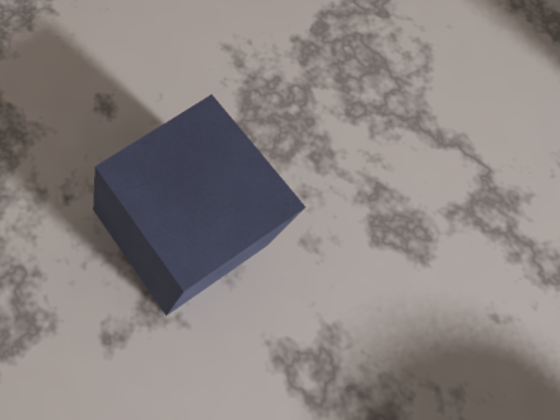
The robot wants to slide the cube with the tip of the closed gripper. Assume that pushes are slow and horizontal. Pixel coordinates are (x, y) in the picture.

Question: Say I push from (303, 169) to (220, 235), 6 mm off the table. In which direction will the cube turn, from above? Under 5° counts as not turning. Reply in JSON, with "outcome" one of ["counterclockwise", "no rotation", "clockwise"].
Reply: {"outcome": "clockwise"}
